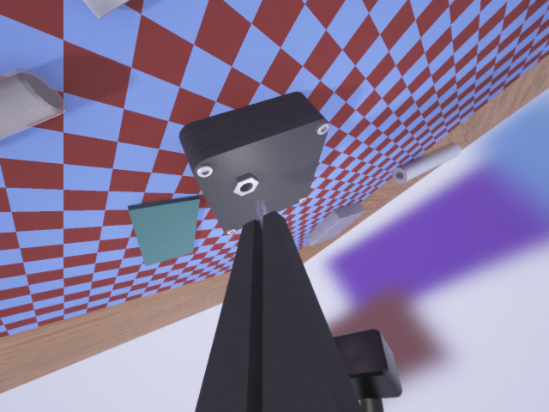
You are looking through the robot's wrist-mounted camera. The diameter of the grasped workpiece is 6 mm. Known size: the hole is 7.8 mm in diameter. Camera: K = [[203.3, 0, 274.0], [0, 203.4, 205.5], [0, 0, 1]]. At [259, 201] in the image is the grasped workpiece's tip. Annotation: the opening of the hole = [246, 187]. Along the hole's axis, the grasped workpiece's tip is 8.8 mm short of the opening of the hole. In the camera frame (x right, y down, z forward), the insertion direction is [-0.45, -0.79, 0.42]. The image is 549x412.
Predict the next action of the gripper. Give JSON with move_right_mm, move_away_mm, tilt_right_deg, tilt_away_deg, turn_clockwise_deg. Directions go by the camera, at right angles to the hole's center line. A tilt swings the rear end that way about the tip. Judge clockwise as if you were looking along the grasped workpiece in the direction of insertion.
{"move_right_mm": -2.7, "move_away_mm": -5.5, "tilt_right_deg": 14, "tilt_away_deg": -7, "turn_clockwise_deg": 0}
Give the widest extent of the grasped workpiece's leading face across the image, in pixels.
11
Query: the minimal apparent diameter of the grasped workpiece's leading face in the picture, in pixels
4
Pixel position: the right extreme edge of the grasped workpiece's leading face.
[264, 200]
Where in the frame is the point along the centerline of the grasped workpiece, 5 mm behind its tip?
[261, 210]
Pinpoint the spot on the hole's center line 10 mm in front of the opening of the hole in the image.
[254, 201]
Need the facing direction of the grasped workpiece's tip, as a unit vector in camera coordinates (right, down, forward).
[-0.23, -0.92, 0.31]
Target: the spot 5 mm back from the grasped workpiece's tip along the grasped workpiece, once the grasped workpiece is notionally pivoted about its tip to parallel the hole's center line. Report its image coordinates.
[263, 208]
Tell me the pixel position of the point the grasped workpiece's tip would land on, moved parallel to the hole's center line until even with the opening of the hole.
[253, 189]
